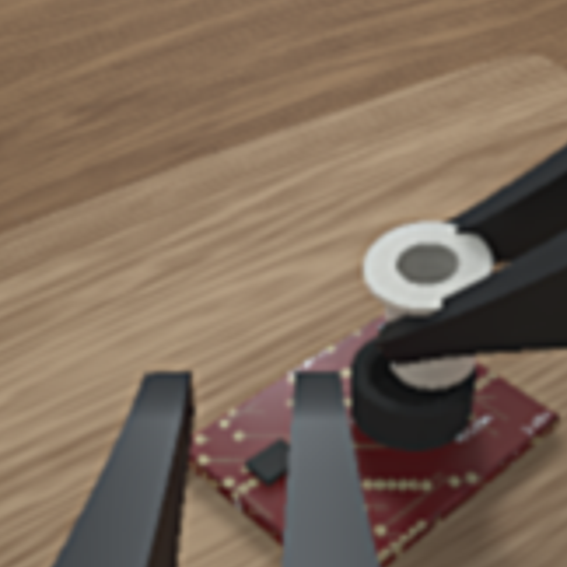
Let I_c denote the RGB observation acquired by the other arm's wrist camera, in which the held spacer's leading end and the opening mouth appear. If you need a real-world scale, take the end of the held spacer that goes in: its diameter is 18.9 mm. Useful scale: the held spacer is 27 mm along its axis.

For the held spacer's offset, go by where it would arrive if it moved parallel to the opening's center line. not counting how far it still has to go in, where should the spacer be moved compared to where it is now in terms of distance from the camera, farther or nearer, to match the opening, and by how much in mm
nearer, 1.9 mm
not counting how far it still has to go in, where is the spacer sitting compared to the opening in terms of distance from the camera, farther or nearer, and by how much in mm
farther, 1.9 mm
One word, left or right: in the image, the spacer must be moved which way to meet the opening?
left
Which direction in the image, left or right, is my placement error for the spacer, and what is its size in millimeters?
Right, 4.0 mm
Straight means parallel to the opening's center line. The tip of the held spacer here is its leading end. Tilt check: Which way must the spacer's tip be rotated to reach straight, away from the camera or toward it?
The tip must be rotated 5.4° toward the camera.
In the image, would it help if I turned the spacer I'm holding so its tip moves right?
No
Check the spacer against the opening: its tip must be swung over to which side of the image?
Left
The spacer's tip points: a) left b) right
b
